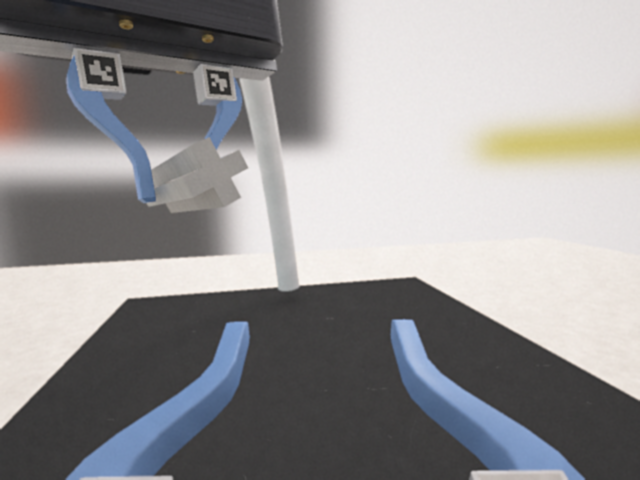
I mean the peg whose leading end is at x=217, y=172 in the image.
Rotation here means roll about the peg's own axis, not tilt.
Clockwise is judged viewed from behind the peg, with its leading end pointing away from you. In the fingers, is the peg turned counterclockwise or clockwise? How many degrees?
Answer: 22 degrees clockwise
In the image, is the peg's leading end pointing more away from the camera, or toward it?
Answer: Toward
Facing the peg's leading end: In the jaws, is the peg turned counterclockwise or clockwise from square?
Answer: Counterclockwise
